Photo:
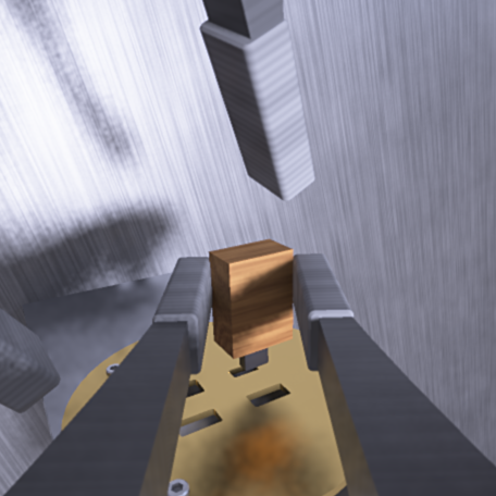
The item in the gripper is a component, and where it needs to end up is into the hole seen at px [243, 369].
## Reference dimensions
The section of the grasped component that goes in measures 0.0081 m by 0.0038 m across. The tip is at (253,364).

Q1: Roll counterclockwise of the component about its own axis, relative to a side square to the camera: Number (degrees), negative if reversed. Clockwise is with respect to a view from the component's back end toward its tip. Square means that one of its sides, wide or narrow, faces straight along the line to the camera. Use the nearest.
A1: 31
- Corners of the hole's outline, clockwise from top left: (228,370), (251,362), (258,369), (234,377)
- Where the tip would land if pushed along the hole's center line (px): (254,384)
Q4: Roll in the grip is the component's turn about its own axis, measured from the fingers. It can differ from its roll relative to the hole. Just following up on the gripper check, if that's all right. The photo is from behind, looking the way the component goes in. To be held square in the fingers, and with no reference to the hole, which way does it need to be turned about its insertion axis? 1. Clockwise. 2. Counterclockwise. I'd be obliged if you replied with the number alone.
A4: 1
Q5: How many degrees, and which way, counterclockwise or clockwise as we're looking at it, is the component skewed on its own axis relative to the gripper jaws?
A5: 31 degrees counterclockwise
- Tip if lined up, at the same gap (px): (242,350)
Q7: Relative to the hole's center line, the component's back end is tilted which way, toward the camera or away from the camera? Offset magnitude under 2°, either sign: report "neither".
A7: neither
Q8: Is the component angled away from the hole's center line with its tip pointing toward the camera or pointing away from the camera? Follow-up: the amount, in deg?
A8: 0°
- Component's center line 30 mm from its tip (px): (251,270)
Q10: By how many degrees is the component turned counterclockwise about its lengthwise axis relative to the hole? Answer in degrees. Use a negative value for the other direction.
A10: 1
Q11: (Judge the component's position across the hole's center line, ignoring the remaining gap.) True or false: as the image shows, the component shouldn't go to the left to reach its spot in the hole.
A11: False
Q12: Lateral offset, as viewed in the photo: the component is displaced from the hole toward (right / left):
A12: Right
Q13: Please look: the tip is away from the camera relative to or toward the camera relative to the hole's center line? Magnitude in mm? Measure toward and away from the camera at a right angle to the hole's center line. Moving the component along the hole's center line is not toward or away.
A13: Toward, 7.9 mm
